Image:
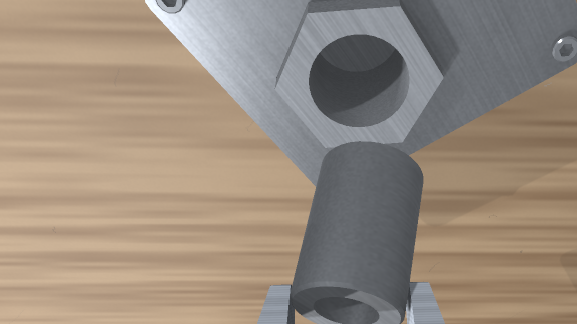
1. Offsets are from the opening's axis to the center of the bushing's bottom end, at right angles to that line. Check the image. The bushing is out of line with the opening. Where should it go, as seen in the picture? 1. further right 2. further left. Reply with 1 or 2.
2
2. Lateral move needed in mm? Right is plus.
-1.4 mm
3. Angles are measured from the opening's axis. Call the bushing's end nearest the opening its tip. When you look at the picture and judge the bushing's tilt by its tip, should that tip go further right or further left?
The tip should go further left.
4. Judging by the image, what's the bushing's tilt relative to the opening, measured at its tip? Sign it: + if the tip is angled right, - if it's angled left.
12°
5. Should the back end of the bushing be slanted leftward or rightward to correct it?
It should be slanted rightward.
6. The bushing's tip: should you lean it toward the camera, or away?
away
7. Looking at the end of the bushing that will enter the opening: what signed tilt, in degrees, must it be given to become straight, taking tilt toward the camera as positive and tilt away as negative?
-15°
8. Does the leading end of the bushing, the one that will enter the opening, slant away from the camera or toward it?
toward
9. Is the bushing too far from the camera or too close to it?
Too close to the camera, by 1.0 mm.
